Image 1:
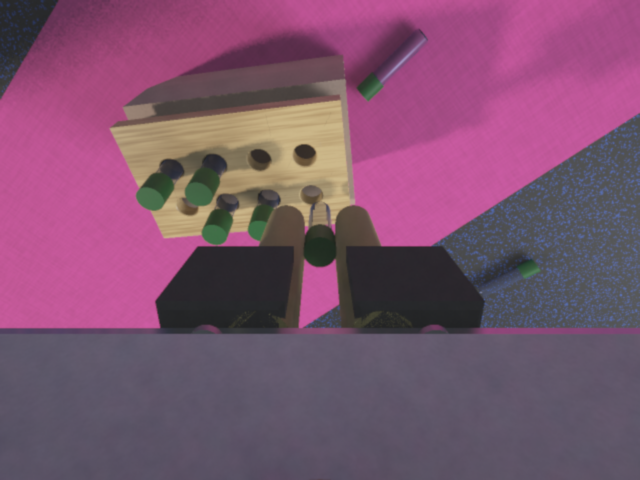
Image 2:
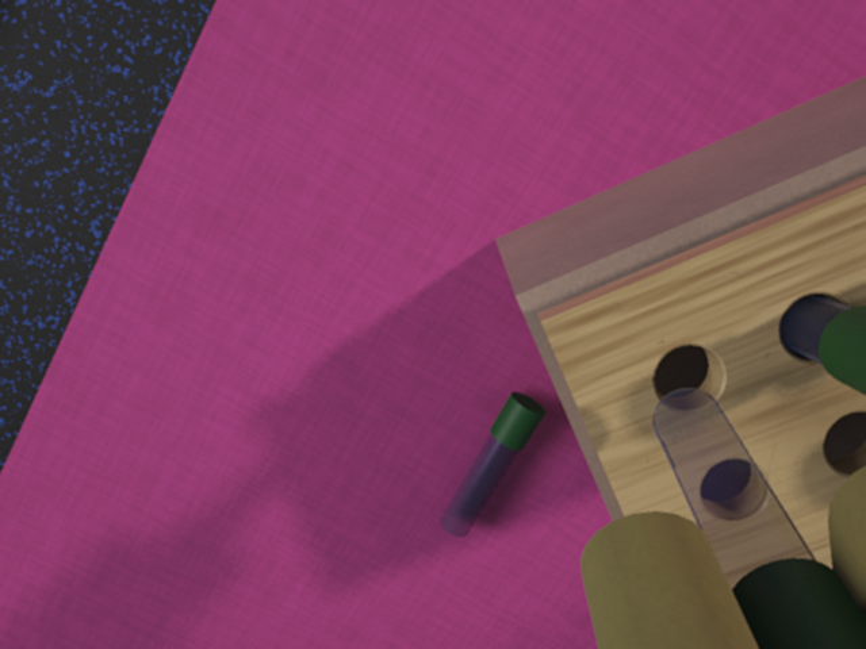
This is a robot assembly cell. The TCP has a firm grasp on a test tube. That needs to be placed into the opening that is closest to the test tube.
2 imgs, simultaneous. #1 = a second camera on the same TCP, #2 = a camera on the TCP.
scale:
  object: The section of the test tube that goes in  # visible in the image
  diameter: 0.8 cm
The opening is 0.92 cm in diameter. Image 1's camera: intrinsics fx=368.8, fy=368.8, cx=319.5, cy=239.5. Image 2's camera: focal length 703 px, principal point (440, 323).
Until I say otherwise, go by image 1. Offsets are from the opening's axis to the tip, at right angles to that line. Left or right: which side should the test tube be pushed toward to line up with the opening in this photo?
left
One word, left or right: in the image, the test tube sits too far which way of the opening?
right
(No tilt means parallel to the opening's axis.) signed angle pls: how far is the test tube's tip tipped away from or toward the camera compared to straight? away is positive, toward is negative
+16°
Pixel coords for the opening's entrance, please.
(311, 195)
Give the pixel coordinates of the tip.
(320, 210)
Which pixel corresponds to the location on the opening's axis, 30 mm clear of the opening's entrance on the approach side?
(306, 241)
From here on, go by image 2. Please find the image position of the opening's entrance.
(689, 378)
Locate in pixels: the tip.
(683, 413)
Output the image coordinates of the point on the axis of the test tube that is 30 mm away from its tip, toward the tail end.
(792, 616)
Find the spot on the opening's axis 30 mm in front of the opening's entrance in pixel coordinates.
(779, 460)
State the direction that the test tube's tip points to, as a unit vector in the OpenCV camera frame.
[0.01, -0.45, 0.90]
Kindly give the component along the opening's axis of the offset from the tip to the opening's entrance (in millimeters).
11.4 mm
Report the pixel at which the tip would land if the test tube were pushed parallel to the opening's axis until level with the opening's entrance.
(660, 387)
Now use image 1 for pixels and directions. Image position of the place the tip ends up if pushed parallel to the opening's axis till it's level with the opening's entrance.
(320, 195)
